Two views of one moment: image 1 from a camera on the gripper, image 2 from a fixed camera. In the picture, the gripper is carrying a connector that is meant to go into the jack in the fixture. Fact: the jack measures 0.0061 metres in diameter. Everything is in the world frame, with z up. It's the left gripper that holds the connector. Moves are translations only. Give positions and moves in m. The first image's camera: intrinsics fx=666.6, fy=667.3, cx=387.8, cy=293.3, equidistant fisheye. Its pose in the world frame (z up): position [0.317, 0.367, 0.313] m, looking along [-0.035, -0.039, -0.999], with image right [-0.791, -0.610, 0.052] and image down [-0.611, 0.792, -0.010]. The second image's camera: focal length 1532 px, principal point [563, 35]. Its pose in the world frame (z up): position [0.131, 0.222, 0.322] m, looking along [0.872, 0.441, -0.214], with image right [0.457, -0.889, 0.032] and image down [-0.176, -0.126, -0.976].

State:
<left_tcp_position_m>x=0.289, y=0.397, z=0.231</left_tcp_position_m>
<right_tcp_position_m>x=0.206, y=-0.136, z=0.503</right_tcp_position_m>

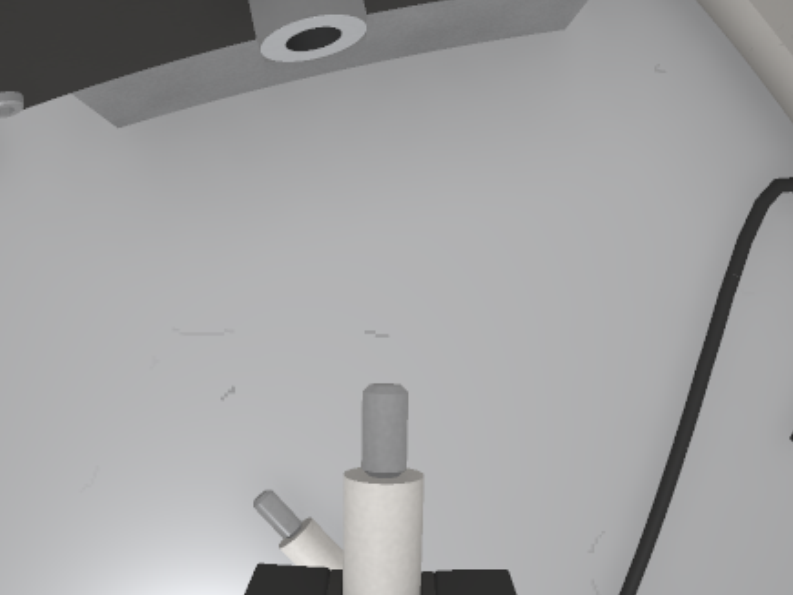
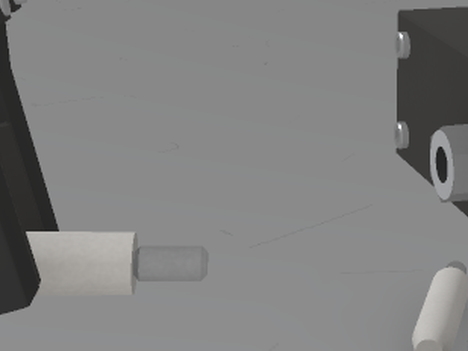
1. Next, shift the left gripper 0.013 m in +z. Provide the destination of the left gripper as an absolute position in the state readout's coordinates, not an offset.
x=0.289, y=0.397, z=0.244
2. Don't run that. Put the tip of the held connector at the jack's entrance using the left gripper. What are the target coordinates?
x=0.318, y=0.372, z=0.244
